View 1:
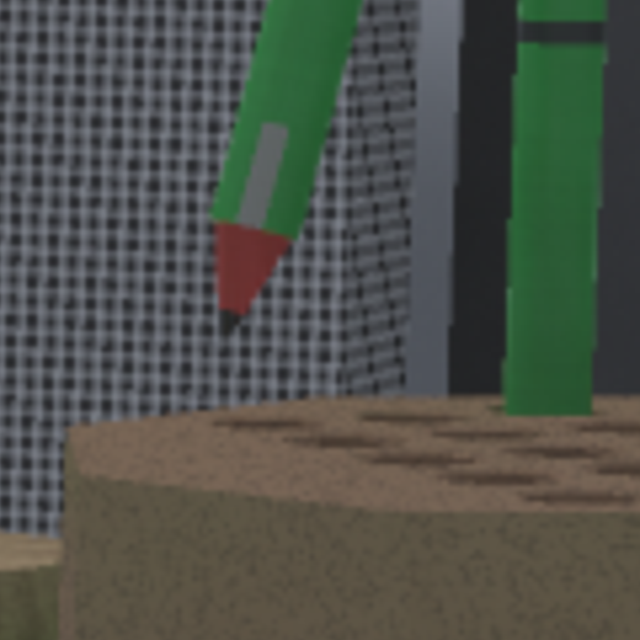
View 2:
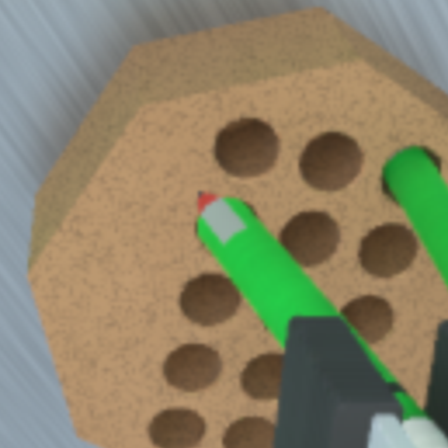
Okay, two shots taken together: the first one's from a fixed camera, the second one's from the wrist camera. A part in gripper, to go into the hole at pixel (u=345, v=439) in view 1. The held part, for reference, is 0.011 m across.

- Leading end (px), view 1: [224, 338]
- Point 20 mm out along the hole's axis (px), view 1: [351, 273]
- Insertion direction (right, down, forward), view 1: [-0.04, 1.00, -0.01]
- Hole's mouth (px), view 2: [228, 228]
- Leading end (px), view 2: [199, 193]
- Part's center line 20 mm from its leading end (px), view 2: [236, 238]
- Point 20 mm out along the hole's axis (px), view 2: [239, 272]
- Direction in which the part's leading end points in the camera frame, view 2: [-0.26, -0.47, 0.85]
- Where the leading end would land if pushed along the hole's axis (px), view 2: [194, 170]
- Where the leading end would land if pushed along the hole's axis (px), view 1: [220, 432]

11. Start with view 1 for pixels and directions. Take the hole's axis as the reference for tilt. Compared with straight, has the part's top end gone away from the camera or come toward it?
Away

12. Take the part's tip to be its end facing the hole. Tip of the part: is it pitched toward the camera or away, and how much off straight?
Toward, 8°

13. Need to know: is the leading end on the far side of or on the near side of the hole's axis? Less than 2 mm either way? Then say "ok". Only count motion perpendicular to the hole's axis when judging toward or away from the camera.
Far side

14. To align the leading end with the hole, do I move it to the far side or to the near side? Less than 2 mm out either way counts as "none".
Near side

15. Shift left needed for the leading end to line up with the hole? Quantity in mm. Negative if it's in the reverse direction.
-15

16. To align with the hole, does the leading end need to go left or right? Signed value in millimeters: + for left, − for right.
-15

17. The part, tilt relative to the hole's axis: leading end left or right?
Left

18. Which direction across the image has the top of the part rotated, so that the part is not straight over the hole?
Right

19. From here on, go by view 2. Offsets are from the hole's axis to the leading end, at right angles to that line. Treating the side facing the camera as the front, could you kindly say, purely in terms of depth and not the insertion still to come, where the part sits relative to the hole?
In front of it

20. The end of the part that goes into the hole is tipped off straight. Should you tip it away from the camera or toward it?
away

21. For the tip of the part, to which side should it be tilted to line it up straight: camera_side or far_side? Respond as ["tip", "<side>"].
["tip", "far_side"]
